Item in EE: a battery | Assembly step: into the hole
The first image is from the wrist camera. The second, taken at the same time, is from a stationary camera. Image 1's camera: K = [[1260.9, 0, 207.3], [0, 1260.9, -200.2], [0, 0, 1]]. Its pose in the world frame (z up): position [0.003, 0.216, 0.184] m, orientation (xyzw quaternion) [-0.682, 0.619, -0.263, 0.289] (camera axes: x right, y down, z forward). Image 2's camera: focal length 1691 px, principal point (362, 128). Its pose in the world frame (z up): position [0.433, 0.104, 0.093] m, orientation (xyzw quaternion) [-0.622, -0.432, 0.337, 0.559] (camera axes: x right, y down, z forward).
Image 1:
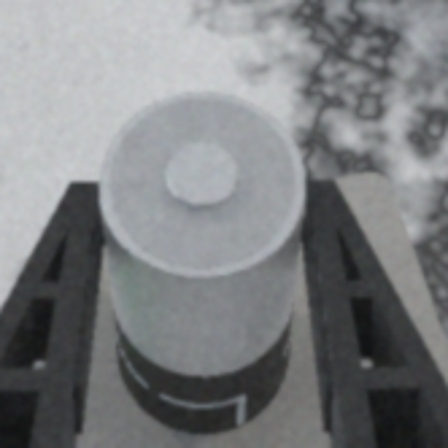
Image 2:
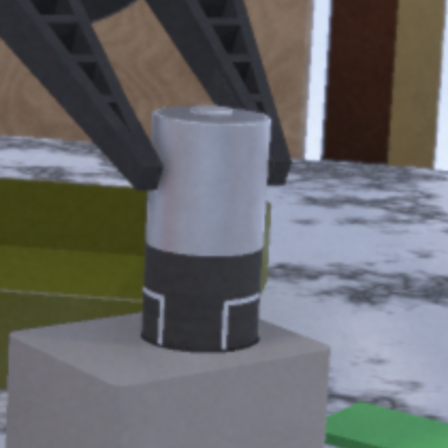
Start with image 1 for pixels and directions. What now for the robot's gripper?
It's lined up and straight, so slide it straight in.
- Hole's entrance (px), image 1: (203, 343)
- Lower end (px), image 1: (203, 344)
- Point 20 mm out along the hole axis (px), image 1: (203, 284)
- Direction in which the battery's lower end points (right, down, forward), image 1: [0.00, 0.72, 0.69]
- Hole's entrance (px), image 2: (200, 336)
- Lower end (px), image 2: (199, 335)
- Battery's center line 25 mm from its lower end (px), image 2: (205, 225)
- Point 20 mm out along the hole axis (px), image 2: (204, 248)
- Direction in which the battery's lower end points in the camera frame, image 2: [-0.07, 0.99, 0.15]
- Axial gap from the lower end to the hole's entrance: 0 mm
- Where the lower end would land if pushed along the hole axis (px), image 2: (199, 335)
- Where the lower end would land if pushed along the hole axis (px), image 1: (203, 345)
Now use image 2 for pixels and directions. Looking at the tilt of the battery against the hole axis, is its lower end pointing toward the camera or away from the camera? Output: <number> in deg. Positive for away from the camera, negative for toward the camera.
0
